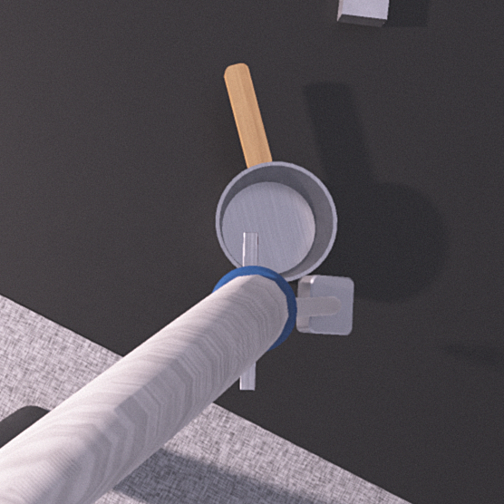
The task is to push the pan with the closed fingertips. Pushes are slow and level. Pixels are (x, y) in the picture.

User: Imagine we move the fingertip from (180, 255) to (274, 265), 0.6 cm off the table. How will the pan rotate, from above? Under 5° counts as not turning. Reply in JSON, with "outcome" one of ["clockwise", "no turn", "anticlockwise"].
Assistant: {"outcome": "anticlockwise"}
